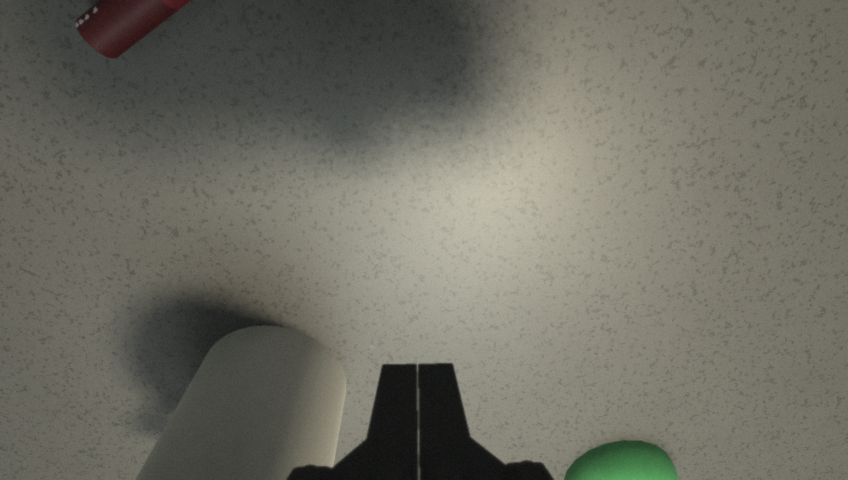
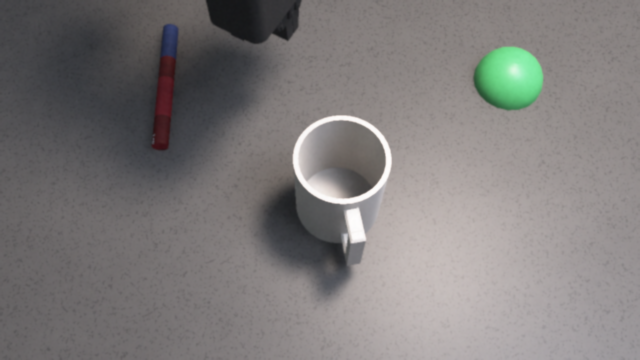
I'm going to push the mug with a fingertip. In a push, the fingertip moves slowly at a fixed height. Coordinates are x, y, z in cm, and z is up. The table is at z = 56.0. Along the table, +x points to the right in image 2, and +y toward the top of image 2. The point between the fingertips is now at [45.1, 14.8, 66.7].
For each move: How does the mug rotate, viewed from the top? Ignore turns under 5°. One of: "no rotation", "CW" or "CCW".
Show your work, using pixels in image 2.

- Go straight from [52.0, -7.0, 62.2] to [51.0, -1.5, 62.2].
Center of mass: [340, 192]
Path: [368, 293] to [353, 227]
Looking along the push, its line passes 0.1 cm right of the center of mass.
That leaves almost no lever to turn it.
Answer: no rotation
